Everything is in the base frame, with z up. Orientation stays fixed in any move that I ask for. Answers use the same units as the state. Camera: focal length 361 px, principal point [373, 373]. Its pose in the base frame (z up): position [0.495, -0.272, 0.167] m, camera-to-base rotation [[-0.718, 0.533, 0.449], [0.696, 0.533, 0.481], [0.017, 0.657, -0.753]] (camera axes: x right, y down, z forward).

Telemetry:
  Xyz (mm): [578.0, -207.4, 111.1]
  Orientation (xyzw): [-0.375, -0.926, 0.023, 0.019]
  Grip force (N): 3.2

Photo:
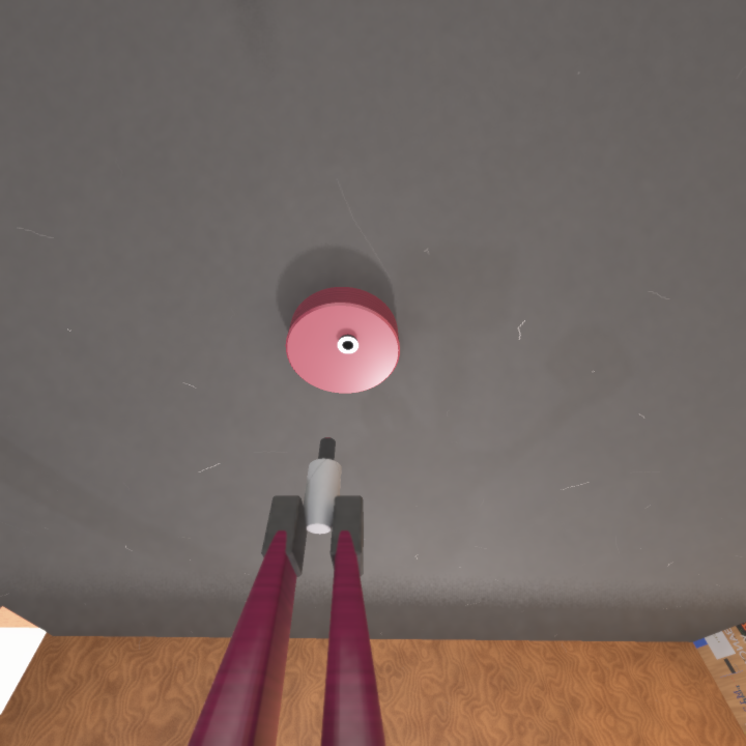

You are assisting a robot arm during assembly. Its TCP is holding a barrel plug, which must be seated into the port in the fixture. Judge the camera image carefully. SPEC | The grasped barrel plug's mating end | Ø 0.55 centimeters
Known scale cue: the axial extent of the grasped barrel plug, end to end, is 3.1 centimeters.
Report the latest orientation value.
[-0.375, -0.926, 0.023, 0.019]

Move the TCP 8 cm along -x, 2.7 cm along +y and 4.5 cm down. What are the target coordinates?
[498.0, -180.4, 66.1]

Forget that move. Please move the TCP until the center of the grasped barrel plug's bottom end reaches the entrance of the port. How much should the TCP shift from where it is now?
[-3.4, 3.7, -56.6]
